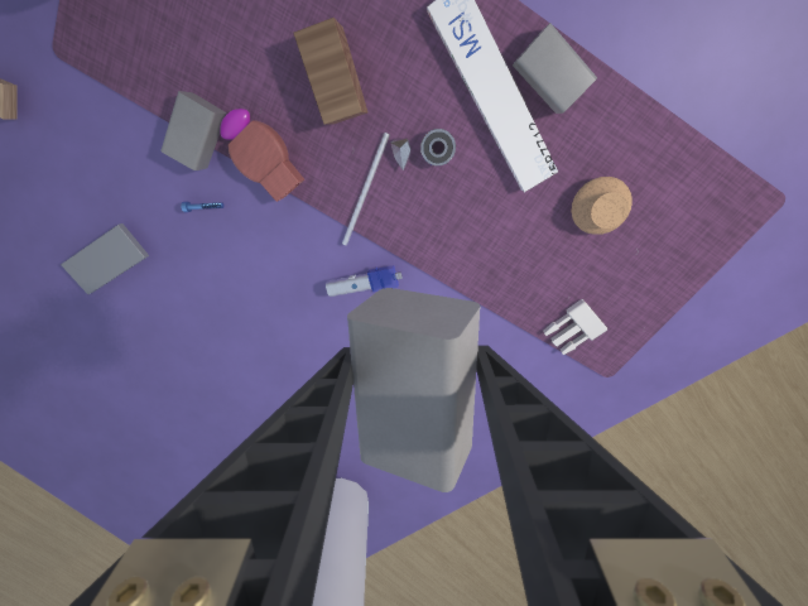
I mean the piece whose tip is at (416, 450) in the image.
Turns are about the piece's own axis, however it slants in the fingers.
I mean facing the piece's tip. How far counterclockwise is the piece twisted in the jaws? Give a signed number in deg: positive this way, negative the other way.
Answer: 24
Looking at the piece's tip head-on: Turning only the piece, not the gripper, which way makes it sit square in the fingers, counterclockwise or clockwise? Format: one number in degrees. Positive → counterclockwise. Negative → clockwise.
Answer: -24
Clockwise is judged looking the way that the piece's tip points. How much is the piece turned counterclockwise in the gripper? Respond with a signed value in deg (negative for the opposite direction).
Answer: -24
